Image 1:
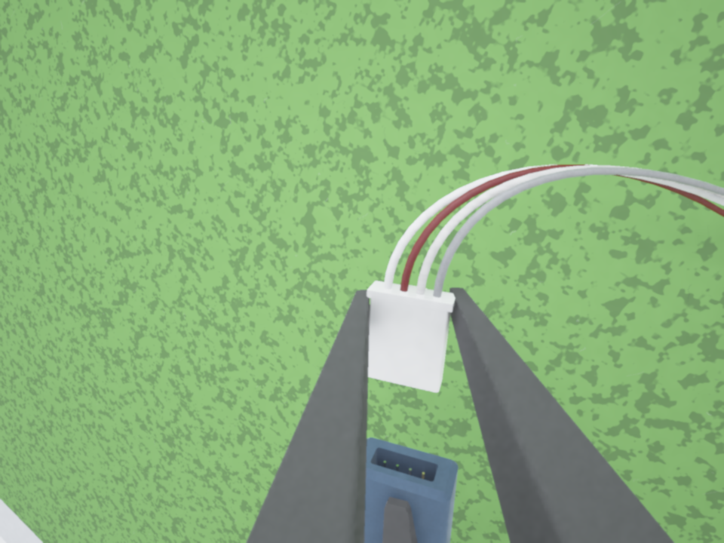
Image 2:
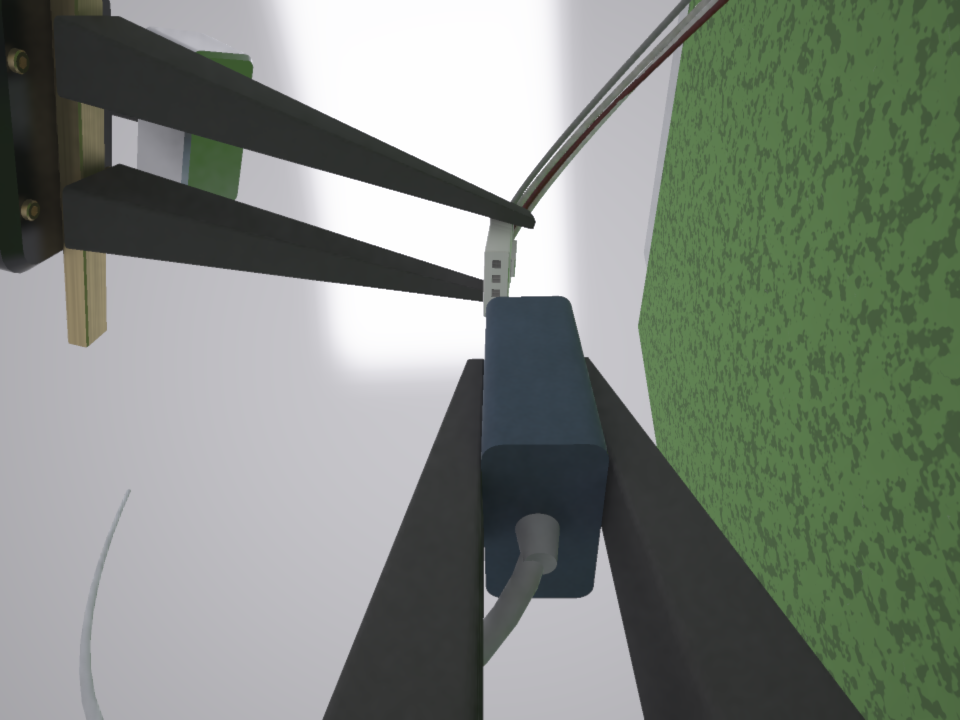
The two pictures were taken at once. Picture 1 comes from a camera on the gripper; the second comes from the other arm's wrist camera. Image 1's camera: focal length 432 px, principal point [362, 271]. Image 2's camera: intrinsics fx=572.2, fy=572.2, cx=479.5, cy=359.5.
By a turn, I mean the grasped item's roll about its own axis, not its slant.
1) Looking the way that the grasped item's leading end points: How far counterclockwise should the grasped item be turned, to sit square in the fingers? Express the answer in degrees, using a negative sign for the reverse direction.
16
